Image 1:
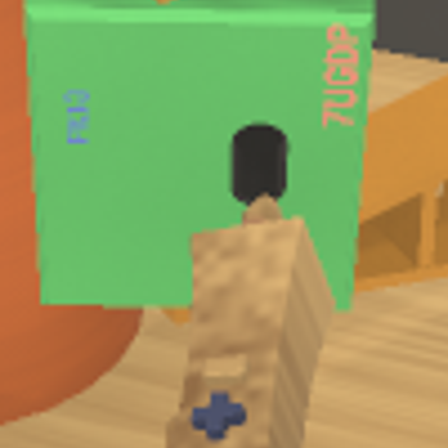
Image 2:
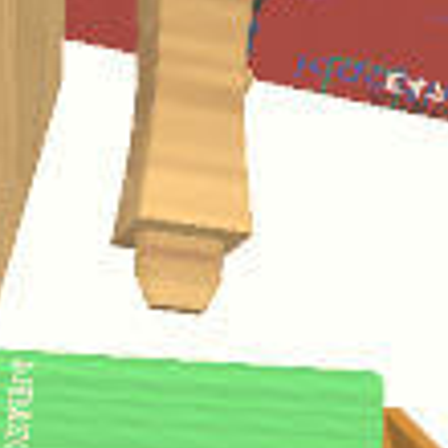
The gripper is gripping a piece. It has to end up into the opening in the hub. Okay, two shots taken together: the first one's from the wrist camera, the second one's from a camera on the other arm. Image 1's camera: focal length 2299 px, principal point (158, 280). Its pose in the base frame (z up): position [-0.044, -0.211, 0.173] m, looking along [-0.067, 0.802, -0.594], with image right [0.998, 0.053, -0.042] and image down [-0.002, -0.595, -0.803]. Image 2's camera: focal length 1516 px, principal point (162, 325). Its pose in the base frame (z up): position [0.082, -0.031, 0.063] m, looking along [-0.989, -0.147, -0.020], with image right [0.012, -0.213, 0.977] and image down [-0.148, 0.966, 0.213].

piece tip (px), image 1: (271, 217)
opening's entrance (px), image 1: (259, 165)
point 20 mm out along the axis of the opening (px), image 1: (258, 335)
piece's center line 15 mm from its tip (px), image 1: (253, 346)
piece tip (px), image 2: (176, 309)
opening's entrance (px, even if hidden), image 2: (186, 370)
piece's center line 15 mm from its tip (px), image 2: (185, 146)
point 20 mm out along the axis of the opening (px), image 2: (200, 146)
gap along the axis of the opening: 0.005 m
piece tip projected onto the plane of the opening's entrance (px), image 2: (172, 368)
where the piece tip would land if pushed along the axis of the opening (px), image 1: (271, 176)
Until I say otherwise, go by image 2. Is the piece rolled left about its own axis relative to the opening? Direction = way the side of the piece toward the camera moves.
no
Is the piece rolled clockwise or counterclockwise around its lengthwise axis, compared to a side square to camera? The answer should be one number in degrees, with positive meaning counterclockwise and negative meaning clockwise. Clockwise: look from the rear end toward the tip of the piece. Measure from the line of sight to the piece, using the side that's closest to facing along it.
16
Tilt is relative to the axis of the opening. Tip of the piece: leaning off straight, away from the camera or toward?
Toward
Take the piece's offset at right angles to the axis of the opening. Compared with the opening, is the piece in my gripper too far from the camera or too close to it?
It's too close to the camera.
